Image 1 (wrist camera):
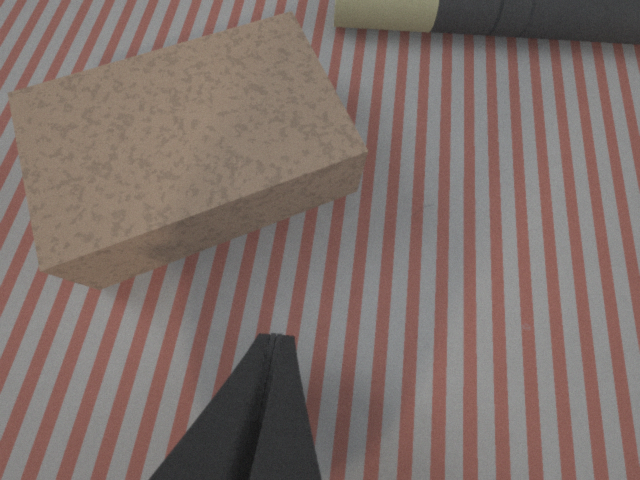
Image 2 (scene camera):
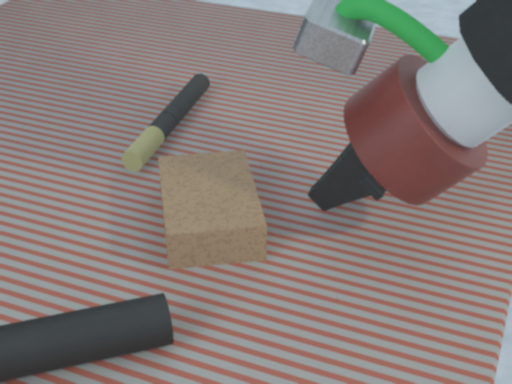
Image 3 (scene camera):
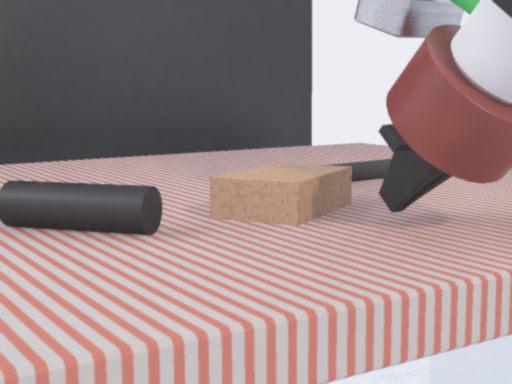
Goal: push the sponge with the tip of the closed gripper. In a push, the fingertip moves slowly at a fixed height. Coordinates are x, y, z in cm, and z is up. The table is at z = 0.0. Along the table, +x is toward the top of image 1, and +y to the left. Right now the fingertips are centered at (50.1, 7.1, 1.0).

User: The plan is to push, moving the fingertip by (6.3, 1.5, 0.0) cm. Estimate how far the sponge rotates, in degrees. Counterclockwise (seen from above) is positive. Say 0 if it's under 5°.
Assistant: 18
